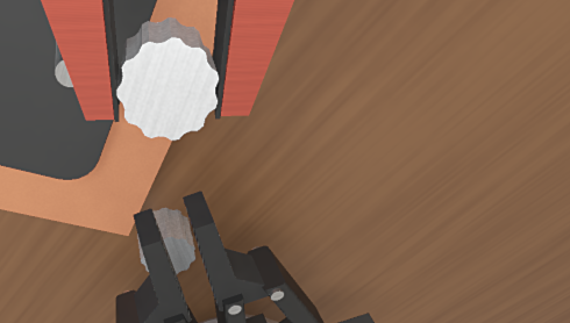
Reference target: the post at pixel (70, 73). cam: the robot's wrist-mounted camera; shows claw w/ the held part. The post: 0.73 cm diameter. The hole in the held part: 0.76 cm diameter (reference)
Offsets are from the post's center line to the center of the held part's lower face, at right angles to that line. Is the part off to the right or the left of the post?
It's off to the right.

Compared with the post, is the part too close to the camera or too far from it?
Too close

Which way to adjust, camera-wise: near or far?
Far.

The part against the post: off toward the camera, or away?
toward the camera

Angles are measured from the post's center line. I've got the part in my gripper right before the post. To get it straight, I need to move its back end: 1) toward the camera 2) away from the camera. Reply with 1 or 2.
2

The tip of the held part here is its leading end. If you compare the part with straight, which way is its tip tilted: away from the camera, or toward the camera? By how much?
Away from the camera, 10 degrees

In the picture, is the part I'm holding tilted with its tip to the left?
No

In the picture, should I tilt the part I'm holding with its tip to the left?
Yes
